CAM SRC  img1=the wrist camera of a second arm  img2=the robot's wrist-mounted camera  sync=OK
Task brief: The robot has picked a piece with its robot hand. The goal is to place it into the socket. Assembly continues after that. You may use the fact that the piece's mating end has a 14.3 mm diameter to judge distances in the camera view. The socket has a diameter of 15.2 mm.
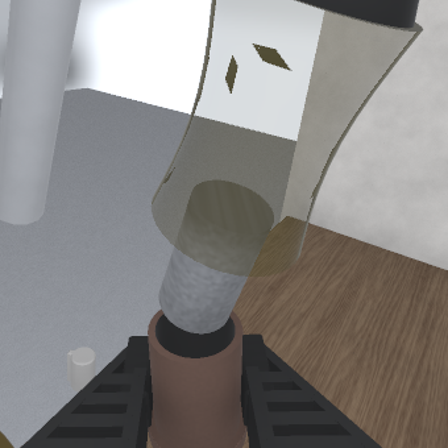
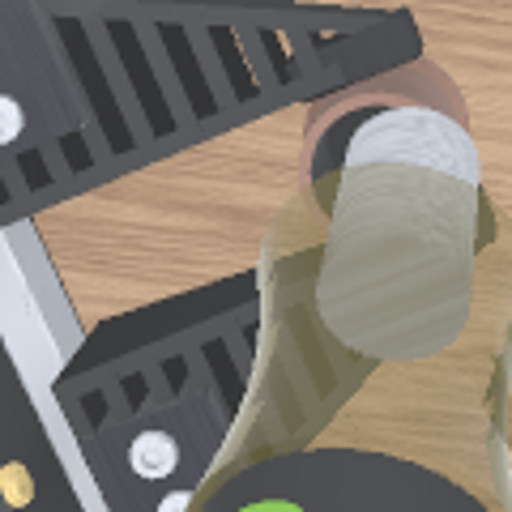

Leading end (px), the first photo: x=193, y=304
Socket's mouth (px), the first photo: x=195, y=328
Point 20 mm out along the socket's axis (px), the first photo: x=192, y=236
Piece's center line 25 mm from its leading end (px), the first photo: x=233, y=204
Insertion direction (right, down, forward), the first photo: [0.03, 0.91, 0.40]
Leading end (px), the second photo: x=413, y=162
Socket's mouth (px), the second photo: x=379, y=173
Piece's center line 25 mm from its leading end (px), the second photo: x=392, y=300
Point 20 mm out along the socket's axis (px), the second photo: x=370, y=218
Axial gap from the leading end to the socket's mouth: 0.23 cm
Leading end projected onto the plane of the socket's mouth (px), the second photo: x=413, y=158
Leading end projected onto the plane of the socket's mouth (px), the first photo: x=193, y=314
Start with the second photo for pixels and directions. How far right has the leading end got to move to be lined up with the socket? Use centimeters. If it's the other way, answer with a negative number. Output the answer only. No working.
-0.37
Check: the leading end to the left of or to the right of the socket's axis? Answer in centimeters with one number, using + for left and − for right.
-0.37
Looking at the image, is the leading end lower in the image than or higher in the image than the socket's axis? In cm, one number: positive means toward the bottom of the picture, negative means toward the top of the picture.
-0.18
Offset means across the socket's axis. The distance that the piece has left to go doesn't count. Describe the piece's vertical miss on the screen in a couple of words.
Too far up
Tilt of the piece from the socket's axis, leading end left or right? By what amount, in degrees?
3 degrees right
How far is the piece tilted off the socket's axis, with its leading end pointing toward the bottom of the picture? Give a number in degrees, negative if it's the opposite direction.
-19
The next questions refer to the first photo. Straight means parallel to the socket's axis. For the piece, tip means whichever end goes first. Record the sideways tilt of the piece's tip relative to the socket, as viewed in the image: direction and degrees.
Left, 16°
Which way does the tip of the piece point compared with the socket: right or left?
Left
